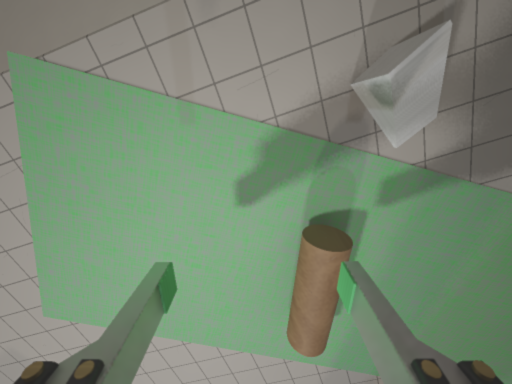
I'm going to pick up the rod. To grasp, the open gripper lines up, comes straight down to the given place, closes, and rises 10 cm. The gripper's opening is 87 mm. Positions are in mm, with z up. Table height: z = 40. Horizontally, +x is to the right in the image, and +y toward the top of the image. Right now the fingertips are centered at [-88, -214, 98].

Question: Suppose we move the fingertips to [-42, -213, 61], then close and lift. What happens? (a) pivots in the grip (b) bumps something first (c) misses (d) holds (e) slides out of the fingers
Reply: d

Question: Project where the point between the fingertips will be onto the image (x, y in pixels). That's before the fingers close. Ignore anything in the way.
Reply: [322, 235]
